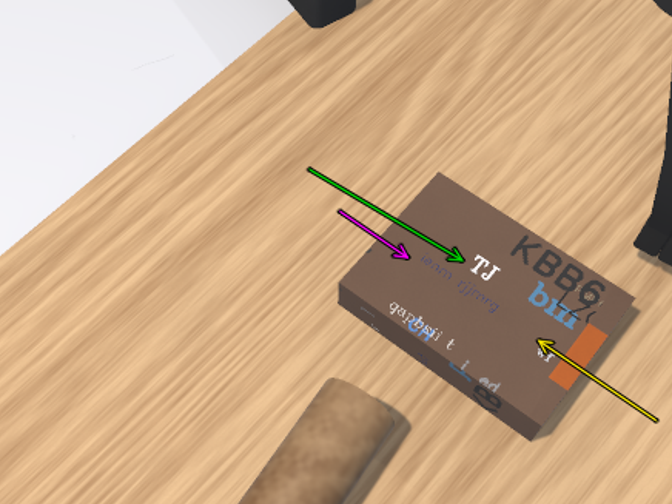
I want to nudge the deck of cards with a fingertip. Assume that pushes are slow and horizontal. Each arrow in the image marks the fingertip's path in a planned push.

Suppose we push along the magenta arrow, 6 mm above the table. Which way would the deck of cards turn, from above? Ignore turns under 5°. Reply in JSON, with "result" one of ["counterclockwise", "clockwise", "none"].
{"result": "none"}
